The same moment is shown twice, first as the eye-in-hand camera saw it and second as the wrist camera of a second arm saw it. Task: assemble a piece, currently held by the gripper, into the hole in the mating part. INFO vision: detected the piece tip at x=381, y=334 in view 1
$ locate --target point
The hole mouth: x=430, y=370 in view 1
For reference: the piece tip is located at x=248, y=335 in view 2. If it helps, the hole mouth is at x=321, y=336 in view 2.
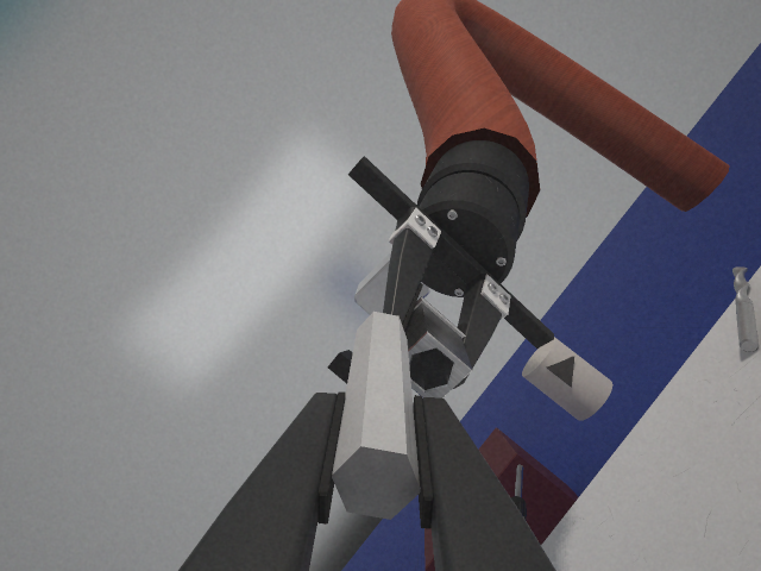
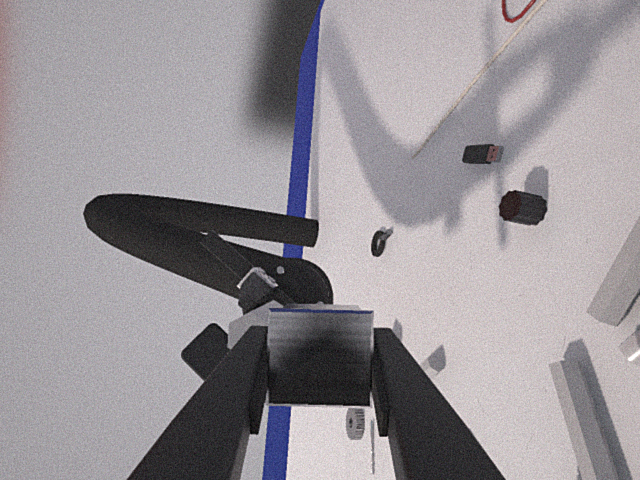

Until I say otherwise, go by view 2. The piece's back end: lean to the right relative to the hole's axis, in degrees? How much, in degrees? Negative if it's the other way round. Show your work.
Tip at x=248, y=335
30 mm back along its center line: x=261, y=325
If it were straight, that would be at x=263, y=323
The difference has a component of 1.3 px to the left
At about 2.4 px/mm, that's 1.3 / 2.4 = 0.5 mm
Its back end leans asin(0.5 / 30) = 1° that way, so its tip points to the right
So: -1
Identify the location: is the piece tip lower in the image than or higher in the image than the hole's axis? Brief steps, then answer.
Tip at x=248, y=335, hole at x=321, y=336
Gap along the axis ≈ 10.6 mm
Pushed straight in, it lands at x=242, y=341
Its miss has a component of 6.0 px toward the bottom of the picture
Scale that way ≈ 3.24 px/mm
Offset = 6.0 / 3.24 = 1.9 mm
So: Lower
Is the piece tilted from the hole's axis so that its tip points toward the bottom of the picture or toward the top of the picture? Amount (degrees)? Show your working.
Tip at x=248, y=335
30 mm back along its center line: x=261, y=325
If it were straight, that would be at x=263, y=323
The difference has a component of 1.8 px toward the bottom of the picture
At about 2.44 px/mm, that's 1.8 / 2.44 = 0.7 mm
Its back end leans asin(0.7 / 30) = 1° that way, so its tip points toward the top of the picture
So: 1° up
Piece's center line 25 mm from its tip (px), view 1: x=380, y=369
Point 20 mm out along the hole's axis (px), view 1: x=435, y=401
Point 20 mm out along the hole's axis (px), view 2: x=322, y=326
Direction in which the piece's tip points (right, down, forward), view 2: [0.00, -0.09, -1.00]
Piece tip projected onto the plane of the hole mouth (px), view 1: x=382, y=321
